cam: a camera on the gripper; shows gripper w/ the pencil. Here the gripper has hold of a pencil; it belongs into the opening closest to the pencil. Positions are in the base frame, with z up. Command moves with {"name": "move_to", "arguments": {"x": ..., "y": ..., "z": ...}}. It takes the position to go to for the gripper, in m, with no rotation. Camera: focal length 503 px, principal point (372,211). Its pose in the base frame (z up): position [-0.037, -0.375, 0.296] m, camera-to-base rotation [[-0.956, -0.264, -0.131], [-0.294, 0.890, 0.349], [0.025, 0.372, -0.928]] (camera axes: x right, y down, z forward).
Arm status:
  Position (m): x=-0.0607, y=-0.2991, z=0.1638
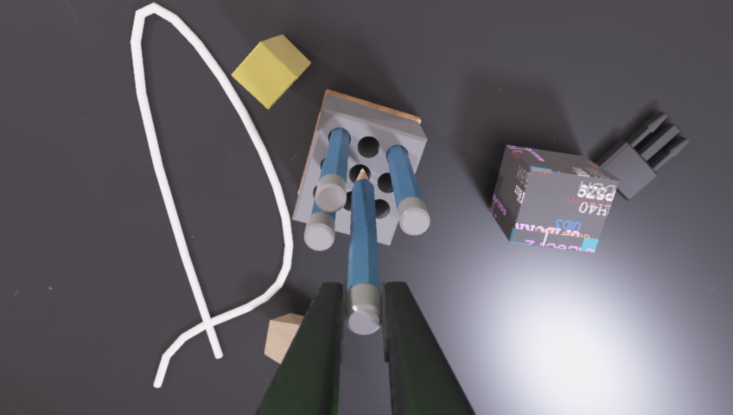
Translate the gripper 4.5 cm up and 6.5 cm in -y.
{"name": "move_to", "arguments": {"x": -0.0607, "y": -0.3641, "z": 0.2088}}
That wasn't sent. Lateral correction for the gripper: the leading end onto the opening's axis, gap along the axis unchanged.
{"name": "move_to", "arguments": {"x": -0.0602, "y": -0.2960, "z": 0.1638}}
